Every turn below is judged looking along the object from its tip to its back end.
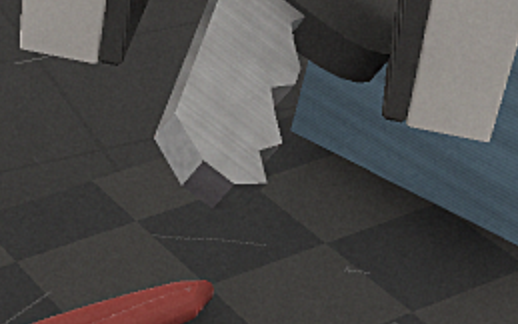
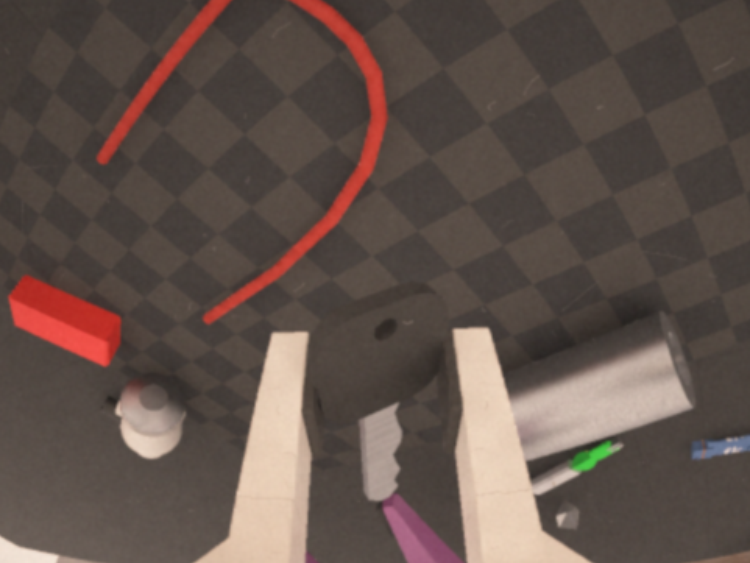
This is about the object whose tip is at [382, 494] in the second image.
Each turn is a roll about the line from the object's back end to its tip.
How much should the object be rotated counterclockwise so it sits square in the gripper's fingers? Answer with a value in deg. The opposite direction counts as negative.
28
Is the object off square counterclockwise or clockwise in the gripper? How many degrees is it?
clockwise, 28 deg
